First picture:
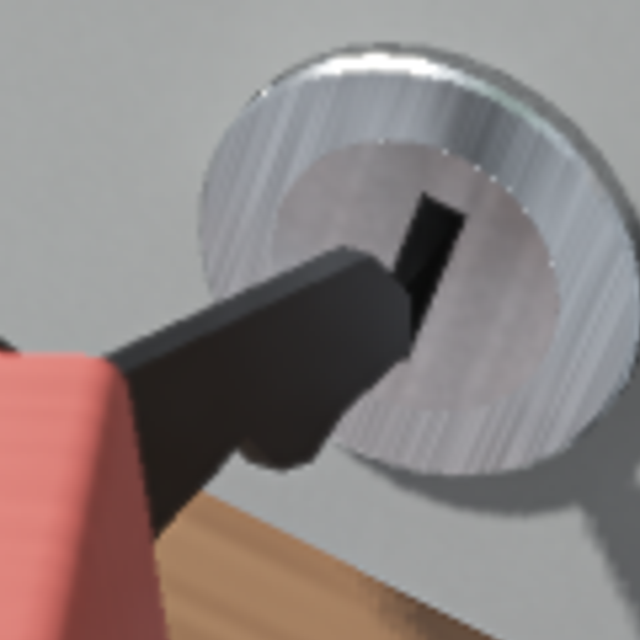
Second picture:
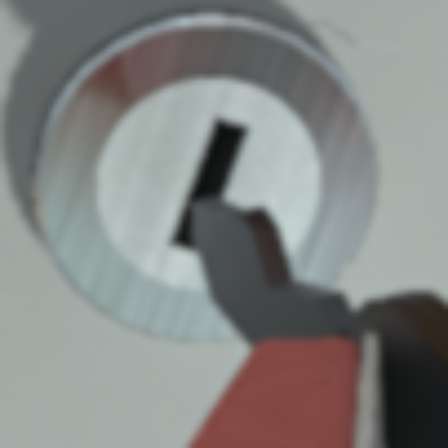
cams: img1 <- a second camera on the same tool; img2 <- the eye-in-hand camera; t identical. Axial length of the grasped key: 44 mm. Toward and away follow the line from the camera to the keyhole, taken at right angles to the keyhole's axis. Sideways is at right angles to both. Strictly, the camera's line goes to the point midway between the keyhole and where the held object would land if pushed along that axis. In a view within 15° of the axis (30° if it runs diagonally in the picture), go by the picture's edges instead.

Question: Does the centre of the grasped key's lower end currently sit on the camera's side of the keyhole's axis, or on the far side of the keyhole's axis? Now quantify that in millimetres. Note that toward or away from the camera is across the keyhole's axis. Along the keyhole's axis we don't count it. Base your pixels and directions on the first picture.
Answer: 1 mm to the camera's side
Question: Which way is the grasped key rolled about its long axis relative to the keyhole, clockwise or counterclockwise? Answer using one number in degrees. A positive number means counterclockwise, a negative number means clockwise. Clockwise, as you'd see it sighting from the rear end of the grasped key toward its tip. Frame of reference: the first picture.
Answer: 22.5
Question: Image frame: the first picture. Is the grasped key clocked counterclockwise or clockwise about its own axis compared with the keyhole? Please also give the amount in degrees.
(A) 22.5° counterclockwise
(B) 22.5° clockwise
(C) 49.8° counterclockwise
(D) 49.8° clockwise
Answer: A
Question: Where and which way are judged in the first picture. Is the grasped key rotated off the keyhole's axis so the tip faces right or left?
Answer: Right
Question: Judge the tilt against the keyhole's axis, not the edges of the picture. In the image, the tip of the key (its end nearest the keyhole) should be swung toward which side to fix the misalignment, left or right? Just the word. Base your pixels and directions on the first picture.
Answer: left
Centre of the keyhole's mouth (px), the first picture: (414, 278)
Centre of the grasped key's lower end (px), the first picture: (395, 319)
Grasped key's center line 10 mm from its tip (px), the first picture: (264, 386)
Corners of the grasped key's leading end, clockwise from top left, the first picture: (379, 288), (411, 297), (411, 349), (379, 340)
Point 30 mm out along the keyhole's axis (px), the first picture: (154, 606)
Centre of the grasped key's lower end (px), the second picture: (205, 218)
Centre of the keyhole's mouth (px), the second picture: (209, 186)
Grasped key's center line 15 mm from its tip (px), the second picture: (298, 323)
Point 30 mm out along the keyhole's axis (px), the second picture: (275, 364)
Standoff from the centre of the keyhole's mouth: 5 mm
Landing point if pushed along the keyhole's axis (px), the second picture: (196, 193)
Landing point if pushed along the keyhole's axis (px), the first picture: (431, 273)
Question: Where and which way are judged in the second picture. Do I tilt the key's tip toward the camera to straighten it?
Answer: No.
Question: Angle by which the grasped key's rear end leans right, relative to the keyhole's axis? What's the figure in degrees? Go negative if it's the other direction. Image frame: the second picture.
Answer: 12.0
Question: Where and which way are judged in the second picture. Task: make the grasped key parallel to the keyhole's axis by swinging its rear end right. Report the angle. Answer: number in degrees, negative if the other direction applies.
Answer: -12.0
